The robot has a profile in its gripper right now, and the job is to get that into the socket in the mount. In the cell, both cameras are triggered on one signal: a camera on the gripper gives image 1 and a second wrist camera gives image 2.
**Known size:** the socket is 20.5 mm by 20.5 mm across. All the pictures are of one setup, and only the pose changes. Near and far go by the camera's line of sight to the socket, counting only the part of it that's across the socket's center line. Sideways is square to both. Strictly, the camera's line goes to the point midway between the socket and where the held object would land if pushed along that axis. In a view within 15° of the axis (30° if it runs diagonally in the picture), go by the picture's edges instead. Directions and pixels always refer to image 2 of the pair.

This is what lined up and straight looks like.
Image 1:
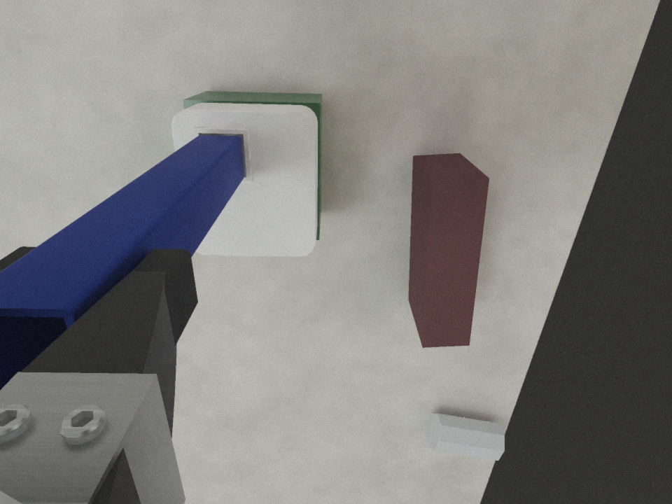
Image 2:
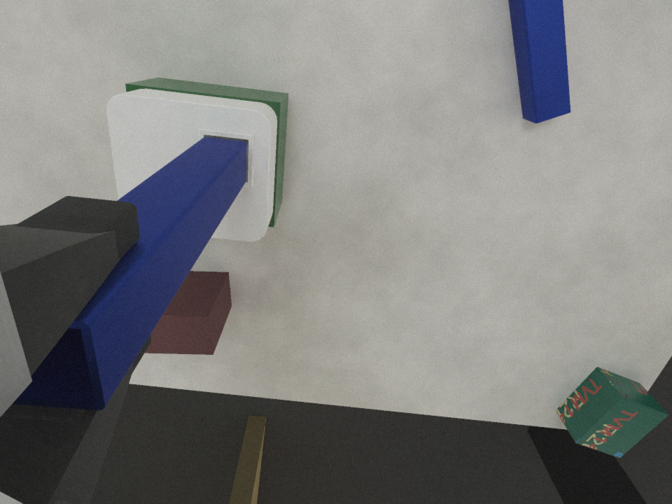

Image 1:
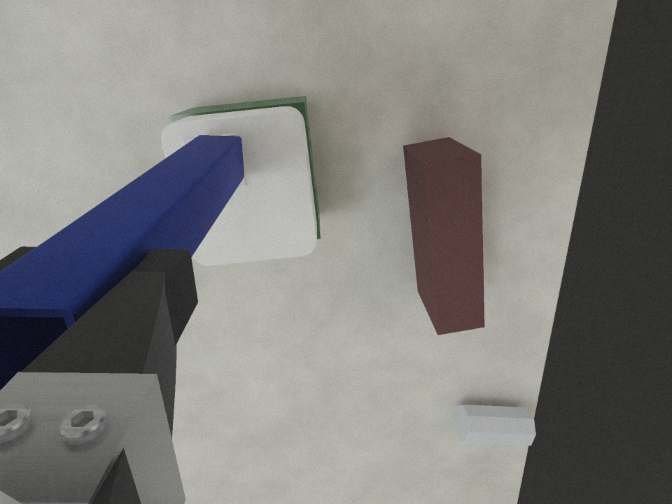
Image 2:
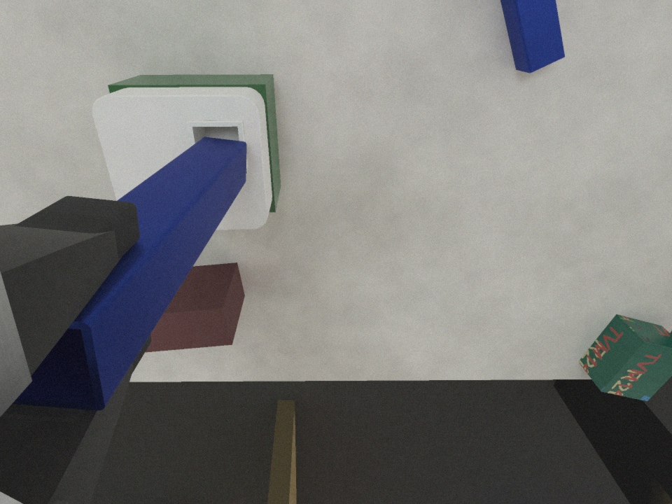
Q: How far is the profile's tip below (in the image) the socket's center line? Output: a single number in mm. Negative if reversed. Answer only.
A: 4.5

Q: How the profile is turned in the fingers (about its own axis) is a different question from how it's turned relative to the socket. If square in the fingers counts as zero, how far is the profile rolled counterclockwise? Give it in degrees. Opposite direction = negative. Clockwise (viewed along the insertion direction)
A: 0

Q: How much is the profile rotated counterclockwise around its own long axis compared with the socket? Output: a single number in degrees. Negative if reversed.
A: -7

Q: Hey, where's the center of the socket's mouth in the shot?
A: (218, 149)

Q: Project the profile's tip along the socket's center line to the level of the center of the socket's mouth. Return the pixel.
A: (226, 158)

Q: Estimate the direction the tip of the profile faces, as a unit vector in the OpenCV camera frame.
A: [-0.01, -0.45, 0.89]

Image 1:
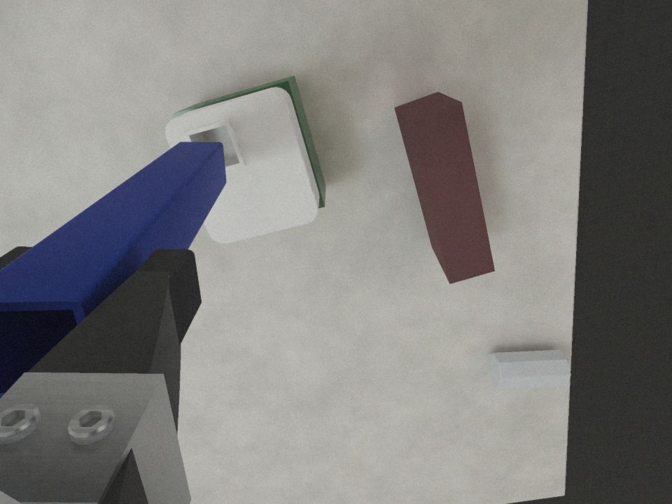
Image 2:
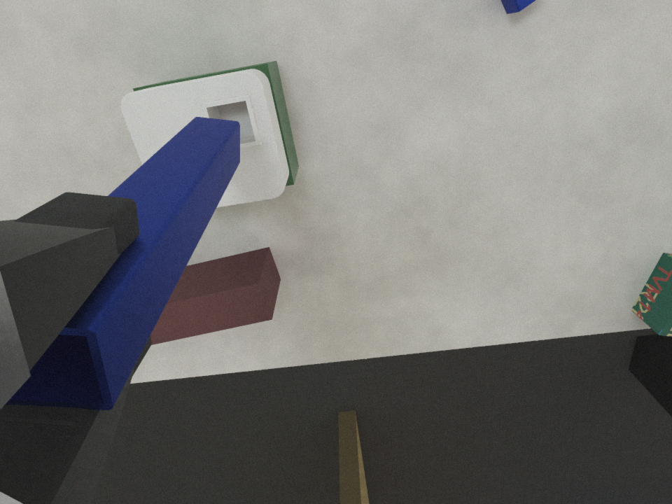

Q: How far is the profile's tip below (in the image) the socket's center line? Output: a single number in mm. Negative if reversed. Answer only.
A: 2.2

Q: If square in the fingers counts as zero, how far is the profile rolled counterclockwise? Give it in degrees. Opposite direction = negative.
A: 0

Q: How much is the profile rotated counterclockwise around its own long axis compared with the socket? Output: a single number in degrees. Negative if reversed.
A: -16

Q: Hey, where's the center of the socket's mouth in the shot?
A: (231, 124)

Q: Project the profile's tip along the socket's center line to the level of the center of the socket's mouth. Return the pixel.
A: (231, 129)

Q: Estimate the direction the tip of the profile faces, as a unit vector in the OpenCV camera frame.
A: [-0.03, -0.52, 0.85]

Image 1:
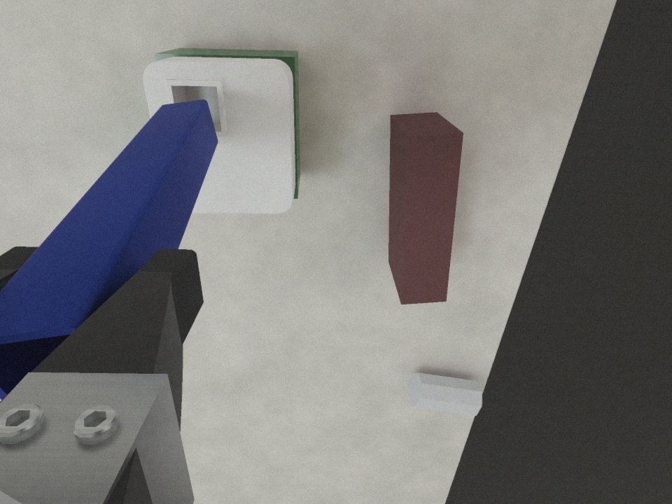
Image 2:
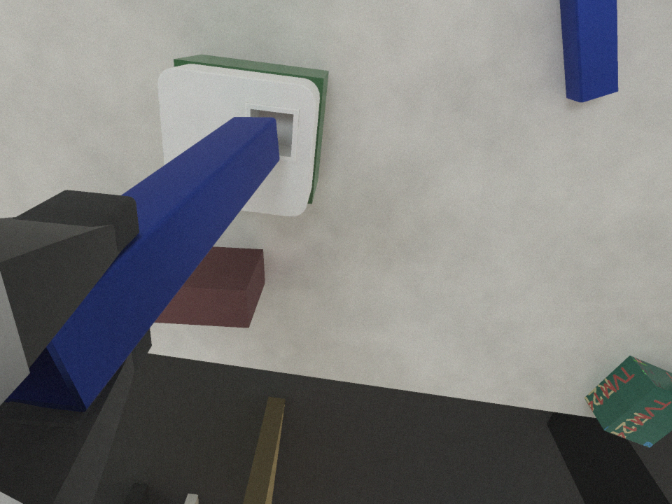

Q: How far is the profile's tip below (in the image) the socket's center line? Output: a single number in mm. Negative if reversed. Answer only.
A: -0.4

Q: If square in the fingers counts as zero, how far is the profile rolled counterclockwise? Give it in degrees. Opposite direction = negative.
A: 7

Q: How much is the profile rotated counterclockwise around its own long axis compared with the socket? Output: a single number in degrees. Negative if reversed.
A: 7

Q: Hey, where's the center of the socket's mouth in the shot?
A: (271, 133)

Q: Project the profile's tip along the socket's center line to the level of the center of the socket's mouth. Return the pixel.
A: (262, 132)

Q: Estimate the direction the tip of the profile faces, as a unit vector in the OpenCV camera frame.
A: [0.14, -0.52, 0.84]

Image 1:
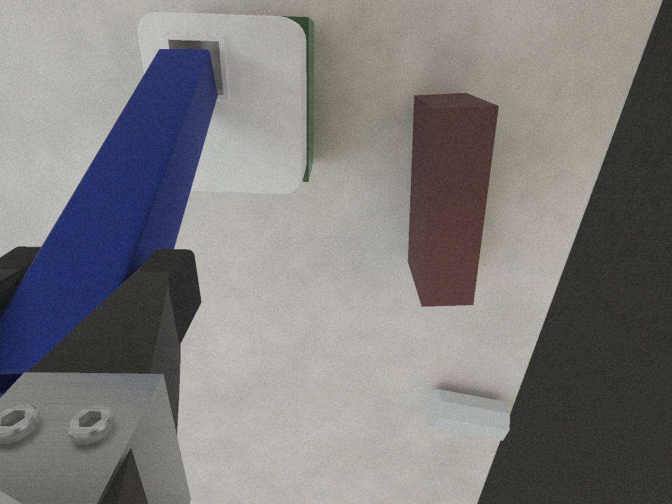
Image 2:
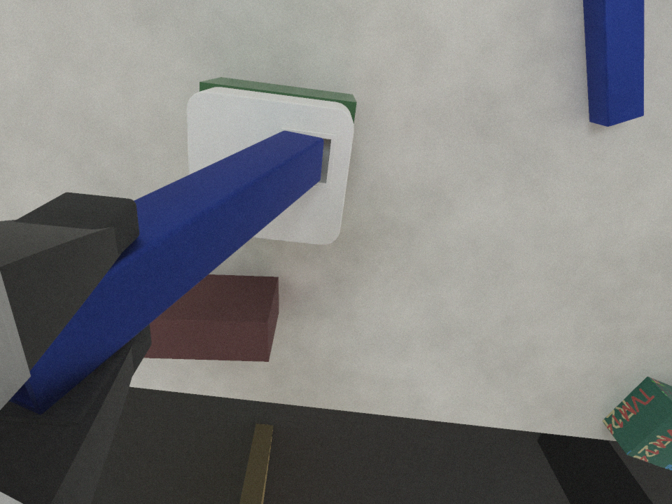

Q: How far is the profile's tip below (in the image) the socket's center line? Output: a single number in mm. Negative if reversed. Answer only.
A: -2.2

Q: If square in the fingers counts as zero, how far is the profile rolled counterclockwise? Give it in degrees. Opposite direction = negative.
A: 0

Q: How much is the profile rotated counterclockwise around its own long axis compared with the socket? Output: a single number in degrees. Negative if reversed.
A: 0

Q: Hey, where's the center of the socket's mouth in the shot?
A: (306, 159)

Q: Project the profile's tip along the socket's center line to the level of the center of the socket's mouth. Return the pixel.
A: (302, 154)

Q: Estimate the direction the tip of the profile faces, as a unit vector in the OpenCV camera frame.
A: [0.33, -0.45, 0.83]

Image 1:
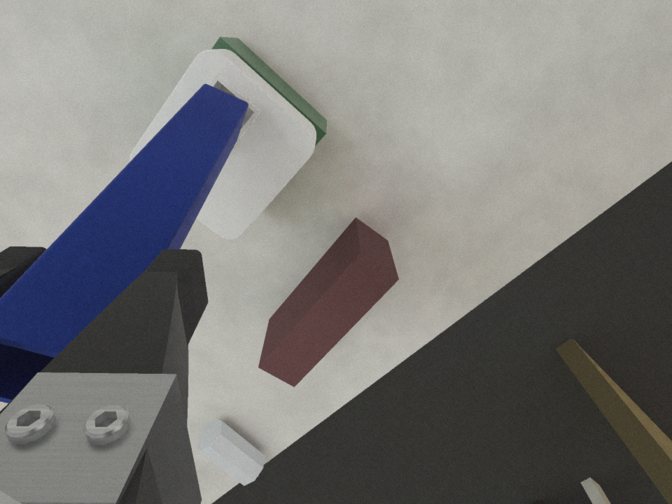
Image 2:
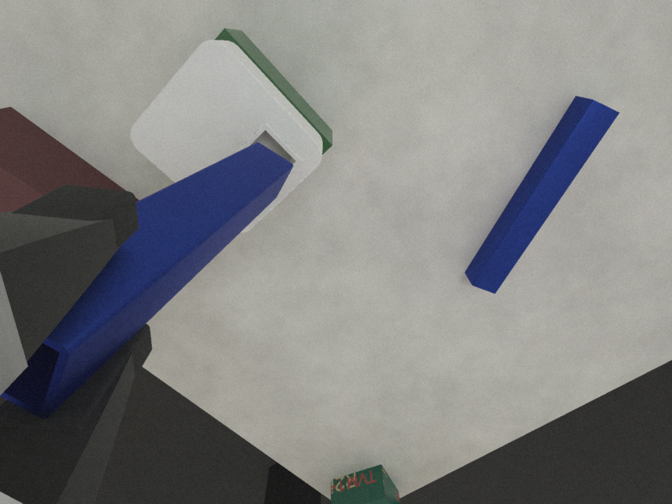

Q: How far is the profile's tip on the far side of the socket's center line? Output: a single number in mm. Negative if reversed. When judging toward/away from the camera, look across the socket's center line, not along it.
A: 1.0

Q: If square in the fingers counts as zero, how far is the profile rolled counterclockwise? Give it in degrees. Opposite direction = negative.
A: -24

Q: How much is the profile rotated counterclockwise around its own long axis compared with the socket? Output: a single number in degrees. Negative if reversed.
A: 17

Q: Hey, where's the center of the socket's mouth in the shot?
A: (266, 160)

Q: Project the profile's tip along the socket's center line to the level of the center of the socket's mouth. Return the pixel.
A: (269, 164)

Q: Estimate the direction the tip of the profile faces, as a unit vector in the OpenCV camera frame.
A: [0.17, -0.41, 0.90]
